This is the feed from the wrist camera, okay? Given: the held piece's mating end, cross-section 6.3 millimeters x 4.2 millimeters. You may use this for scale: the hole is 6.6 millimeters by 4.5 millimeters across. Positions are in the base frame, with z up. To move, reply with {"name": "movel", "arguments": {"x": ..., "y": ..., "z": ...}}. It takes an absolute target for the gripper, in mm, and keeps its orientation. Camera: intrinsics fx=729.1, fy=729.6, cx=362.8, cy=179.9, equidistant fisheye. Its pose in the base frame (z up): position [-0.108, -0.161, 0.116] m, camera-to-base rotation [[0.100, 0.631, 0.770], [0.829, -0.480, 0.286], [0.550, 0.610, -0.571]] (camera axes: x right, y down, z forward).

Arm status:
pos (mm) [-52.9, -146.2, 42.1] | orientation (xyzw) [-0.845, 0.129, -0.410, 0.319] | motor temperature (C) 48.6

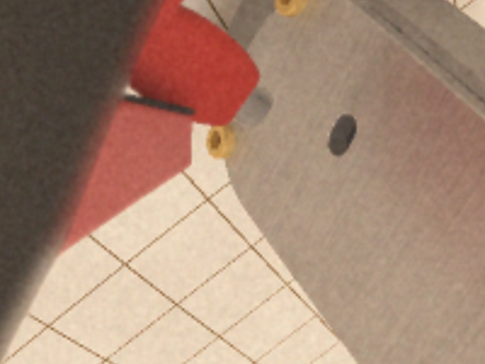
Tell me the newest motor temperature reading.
48.6 C
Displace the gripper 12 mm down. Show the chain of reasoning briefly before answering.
Now at [-52.9, -146.2, 42.1]
Move by [0.0, 0.0, -12.0]
x: -52.9 + 0.0 = -52.9
y: -146.2 + 0.0 = -146.2
z: 42.1 - 12.0 = 30.1
So: {"name": "movel", "arguments": {"x": -52.9, "y": -146.2, "z": 30.1}}
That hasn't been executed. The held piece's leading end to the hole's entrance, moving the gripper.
{"name": "movel", "arguments": {"x": -46.8, "y": -137.3, "z": 48.5}}
